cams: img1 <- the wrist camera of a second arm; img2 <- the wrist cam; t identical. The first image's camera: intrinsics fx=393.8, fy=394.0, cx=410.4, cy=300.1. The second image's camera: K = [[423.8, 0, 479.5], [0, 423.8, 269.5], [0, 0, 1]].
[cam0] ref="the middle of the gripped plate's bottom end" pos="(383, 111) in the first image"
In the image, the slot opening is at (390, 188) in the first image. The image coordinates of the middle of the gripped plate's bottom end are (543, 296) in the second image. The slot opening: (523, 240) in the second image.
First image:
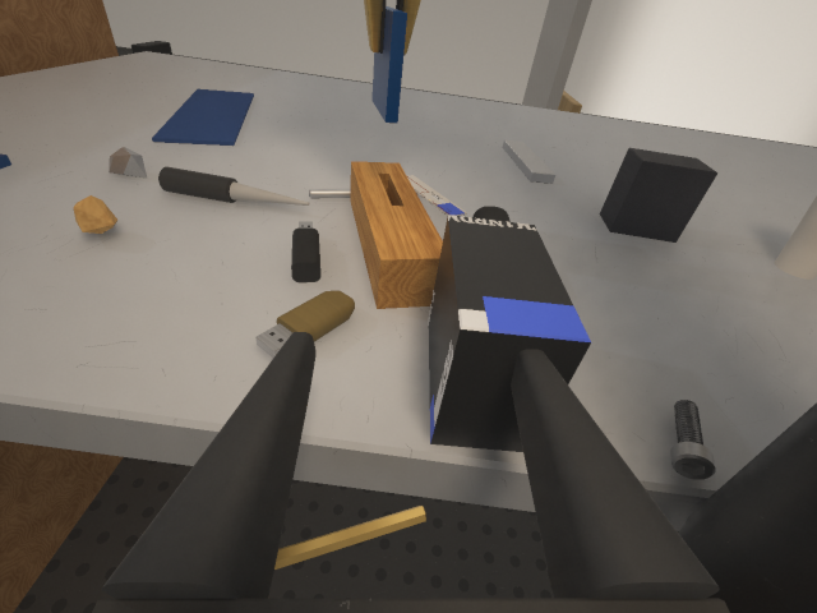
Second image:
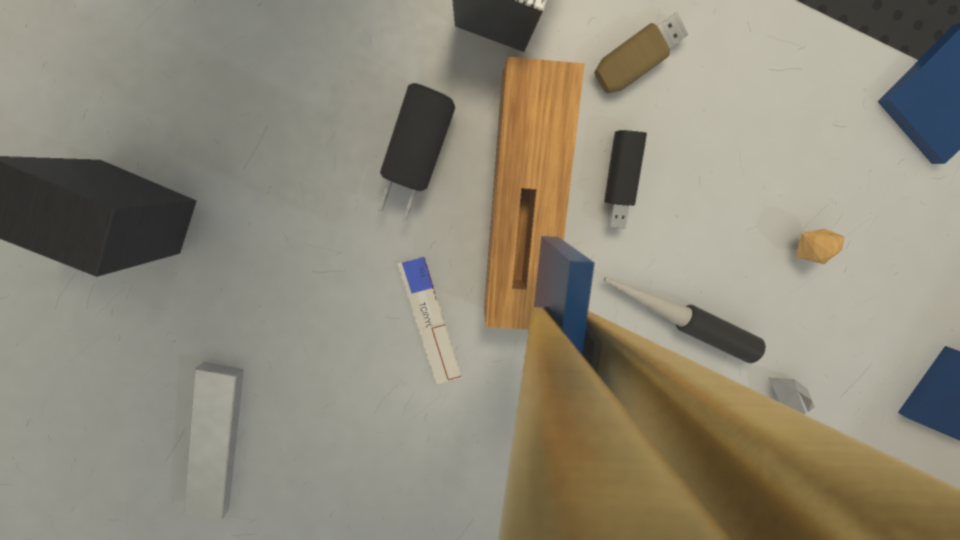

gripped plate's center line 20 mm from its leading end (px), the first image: (386, 71)
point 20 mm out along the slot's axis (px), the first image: (393, 155)
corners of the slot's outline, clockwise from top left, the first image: (378, 173), (388, 173), (404, 205), (391, 205)
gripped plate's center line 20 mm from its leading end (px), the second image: (553, 313)
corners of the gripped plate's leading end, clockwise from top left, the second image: (541, 235), (558, 236), (545, 353), (528, 352)
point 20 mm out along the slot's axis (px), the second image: (529, 247)
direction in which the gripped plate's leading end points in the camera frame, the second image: [-0.03, -0.22, 0.97]
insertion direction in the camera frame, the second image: [-0.03, -0.22, 0.97]
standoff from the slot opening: 39.3 mm
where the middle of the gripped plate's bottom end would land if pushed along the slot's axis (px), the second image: (529, 273)
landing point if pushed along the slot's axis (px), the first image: (379, 178)
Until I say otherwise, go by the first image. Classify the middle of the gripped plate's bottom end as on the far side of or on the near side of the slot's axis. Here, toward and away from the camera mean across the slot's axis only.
far side
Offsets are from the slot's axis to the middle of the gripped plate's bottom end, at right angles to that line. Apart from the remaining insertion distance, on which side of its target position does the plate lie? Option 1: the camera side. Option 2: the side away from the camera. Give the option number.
2
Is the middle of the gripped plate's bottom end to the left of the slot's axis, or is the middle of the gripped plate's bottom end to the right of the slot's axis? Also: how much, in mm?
7.2 mm left
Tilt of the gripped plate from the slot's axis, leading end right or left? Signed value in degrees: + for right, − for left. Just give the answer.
0
